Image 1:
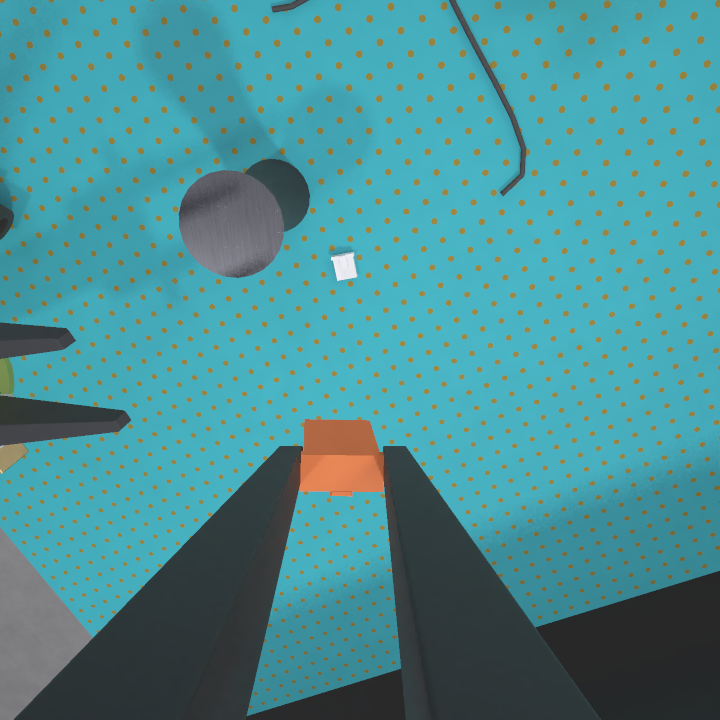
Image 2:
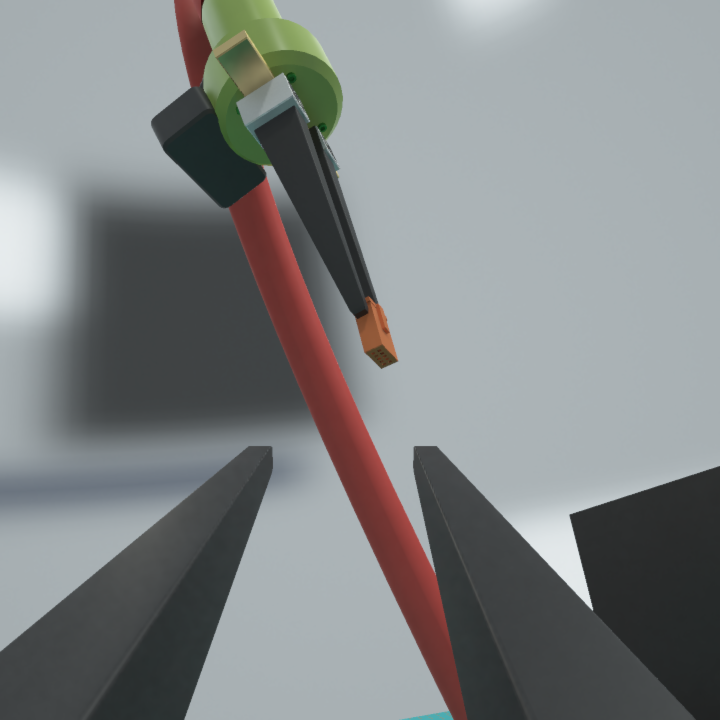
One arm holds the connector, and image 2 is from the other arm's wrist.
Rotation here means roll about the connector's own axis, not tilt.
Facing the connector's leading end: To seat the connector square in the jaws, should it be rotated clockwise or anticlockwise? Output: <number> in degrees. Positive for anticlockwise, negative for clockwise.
-3
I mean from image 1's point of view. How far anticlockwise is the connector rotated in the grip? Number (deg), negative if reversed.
-3
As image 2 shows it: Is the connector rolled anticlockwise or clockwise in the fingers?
Anticlockwise
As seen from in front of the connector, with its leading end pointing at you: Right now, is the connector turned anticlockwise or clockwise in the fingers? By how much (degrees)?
Anticlockwise, 3°
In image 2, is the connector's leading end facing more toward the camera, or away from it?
Toward
